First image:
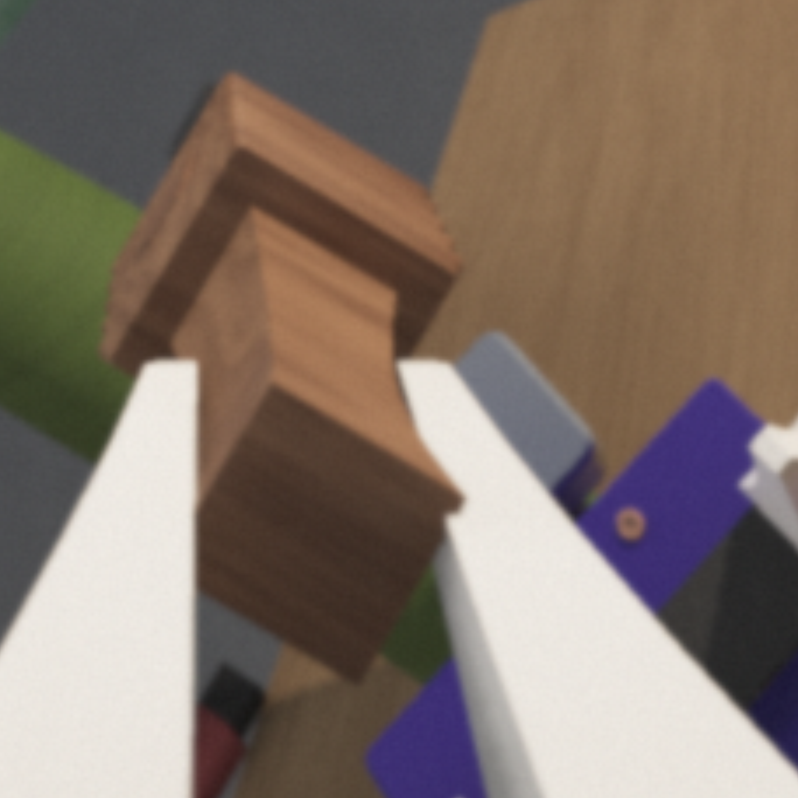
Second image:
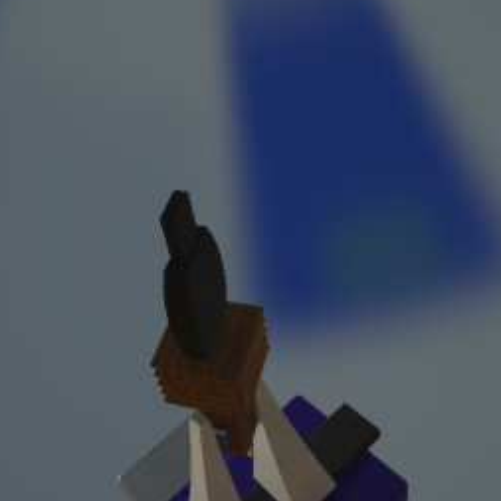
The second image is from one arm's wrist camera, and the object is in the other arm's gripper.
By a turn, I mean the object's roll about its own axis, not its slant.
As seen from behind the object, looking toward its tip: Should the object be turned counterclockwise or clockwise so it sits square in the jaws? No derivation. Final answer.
counterclockwise
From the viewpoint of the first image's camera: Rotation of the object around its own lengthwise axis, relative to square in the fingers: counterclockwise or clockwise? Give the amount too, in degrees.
31° clockwise
